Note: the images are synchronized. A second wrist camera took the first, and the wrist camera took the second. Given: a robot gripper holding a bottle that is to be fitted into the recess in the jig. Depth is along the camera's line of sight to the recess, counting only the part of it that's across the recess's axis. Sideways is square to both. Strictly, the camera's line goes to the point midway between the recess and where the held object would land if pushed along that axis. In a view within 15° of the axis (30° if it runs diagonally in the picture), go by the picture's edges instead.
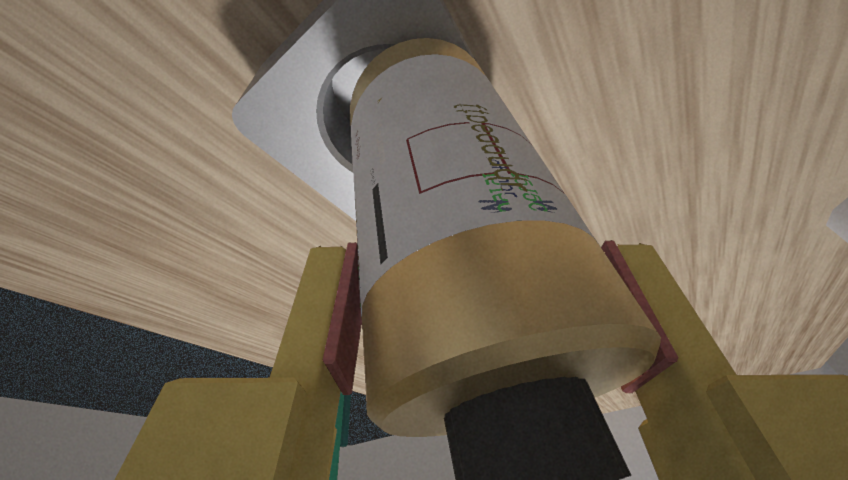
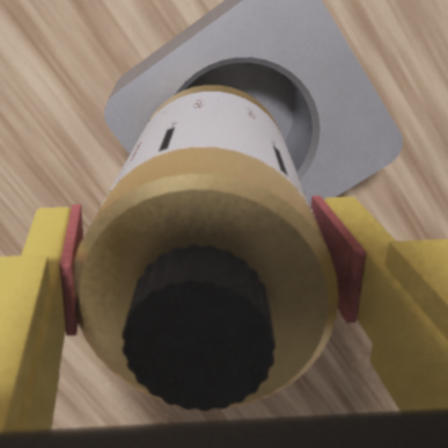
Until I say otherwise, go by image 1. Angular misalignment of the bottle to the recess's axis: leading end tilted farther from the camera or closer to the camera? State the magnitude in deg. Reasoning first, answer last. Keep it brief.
If it were straight, the bottle would be seen about 27° from end-on
It's seen about 30° from end-on
Its tail end leans 30 - 27 = 3° farther from the camera, so its leading end points closer to the camera
Final answer: Closer, 3 degrees
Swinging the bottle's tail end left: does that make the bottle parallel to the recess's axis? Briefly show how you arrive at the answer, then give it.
Leading end at (420, 113)
50 mm back along its center line: (454, 216)
If it were straight, that would be at (434, 213)
The difference has a component of 19.3 px right
At about 4.07 px/mm, that's 19.3 / 4.07 = 4.7 mm
Its tail end leans asin(4.7 / 50) = 5° that way, so its leading end points left
Final answer: Yes
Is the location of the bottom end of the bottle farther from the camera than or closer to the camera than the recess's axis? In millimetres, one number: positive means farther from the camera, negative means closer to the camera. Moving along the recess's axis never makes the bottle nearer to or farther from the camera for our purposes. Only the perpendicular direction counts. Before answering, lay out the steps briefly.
Image 1: leading end at (420, 113), recess at (392, 125)
Image 2: leading end at (211, 154), recess at (240, 136)
Let g be the gap along the axis, d the offset away from image 1's camera, and s the offset to the right in image 1
s ≈ 10.1 mm
In image 1 it looks -4.1 mm out along the axis: 0.48 g + 0.87 d - 0.07 s = -4.1
In image 2 it looks 1.5 mm out along the axis: 0.31 g - 0.87 d - 0.37 s = 1.5
Solving: g = 2.3 mm, d = -5.2 mm
Final answer: -5.2
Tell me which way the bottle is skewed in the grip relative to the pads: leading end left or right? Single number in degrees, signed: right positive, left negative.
-10
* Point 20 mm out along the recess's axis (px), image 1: (393, 157)
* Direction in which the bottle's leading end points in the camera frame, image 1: [-0.17, -0.76, 0.63]
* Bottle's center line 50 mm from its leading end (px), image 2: (206, 211)
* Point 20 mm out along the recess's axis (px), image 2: (248, 155)
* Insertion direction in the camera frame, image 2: [0.03, -0.34, 0.94]
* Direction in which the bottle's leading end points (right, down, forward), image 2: [0.12, -0.31, 0.94]
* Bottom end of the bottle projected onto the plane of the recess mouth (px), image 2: (210, 152)
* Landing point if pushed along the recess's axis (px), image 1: (419, 109)
